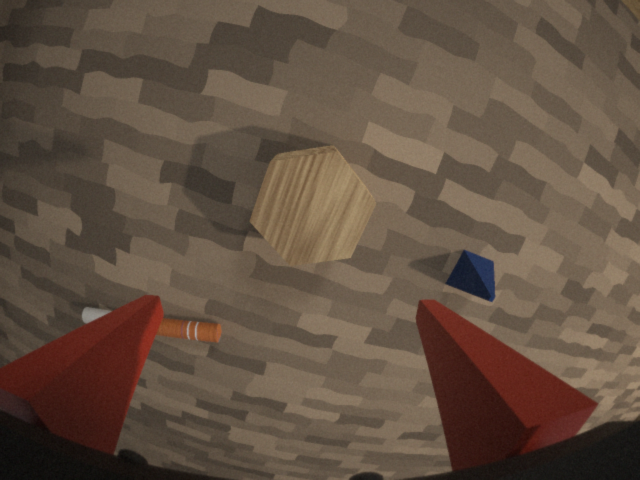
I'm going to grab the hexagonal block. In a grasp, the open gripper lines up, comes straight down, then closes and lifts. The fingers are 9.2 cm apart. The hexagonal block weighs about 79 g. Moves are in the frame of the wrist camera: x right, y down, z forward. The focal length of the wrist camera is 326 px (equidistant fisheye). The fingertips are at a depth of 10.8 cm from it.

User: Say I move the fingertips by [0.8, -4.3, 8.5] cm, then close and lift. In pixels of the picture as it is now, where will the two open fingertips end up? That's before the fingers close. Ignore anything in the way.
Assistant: [238, 208] and [390, 209]

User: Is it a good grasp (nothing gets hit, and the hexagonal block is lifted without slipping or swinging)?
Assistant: Yes

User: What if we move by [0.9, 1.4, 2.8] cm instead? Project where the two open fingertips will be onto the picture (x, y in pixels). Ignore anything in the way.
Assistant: [210, 325] and [417, 326]

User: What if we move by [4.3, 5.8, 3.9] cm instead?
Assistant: [289, 403] and [464, 393]

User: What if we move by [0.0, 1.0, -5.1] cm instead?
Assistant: [75, 380] and [477, 399]
